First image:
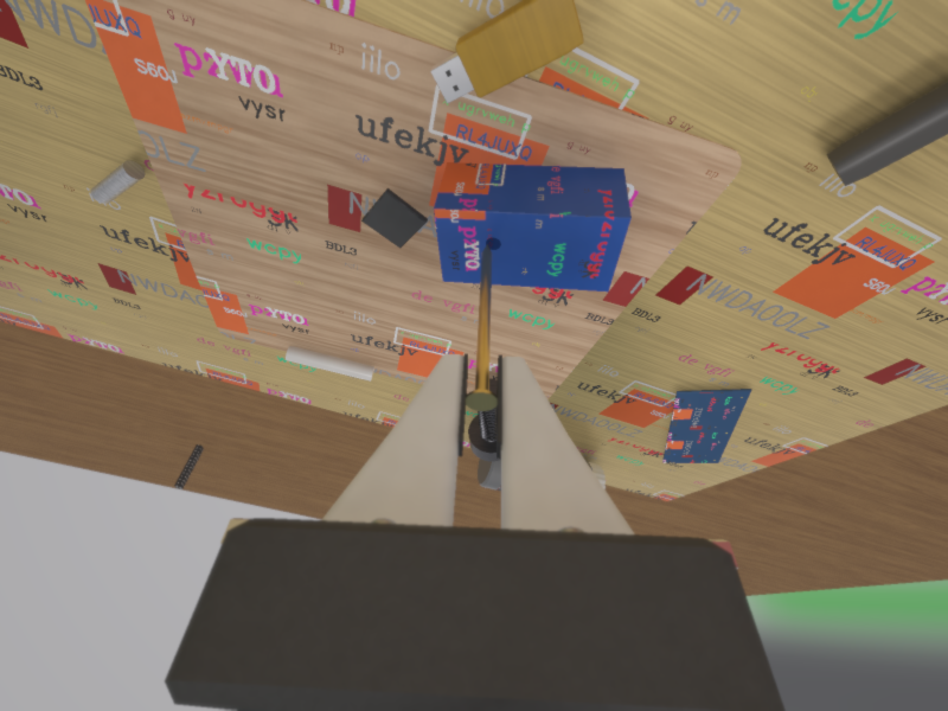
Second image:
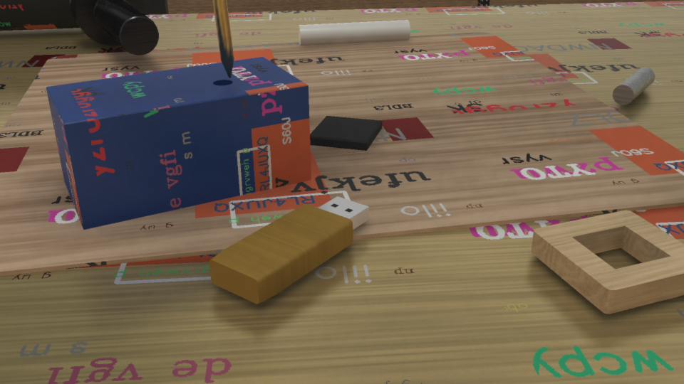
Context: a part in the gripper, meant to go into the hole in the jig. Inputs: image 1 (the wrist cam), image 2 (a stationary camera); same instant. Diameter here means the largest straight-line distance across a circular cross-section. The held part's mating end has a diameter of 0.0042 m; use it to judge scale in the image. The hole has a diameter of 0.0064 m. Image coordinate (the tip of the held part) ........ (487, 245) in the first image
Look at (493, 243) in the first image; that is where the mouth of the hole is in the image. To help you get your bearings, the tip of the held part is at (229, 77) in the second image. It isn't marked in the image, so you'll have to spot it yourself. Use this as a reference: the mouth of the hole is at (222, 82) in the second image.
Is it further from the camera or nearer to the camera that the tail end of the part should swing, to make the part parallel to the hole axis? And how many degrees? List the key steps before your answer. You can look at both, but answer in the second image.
If it were straight, the part would be seen about 73° from end-on
It's seen about 67° from end-on
Its tail end leans 73 - 67 = 6° nearer to the camera, so its tip points further from the camera
So: further, 6°
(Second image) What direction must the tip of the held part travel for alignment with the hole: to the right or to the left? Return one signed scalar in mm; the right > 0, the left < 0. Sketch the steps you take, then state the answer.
Tip at (229, 77), hole at (222, 82)
Gap along the axis ≈ 1.4 mm
Pushed straight in, it lands at (230, 82)
Its miss has a component of 7.4 px to the right
Scale that way ≈ 3.12 px/mm
Offset = 7.4 / 3.12 = 2.4 mm
So: -2.4
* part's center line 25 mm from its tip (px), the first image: (485, 283)
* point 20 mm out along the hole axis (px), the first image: (488, 277)
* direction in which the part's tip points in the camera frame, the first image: [0.04, -0.75, 0.66]
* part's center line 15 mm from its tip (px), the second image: (224, 33)
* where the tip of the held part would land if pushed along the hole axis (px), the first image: (487, 242)
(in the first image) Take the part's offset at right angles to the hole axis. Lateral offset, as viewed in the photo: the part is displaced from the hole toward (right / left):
Left
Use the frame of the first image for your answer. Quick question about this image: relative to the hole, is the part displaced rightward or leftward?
It's displaced leftward.
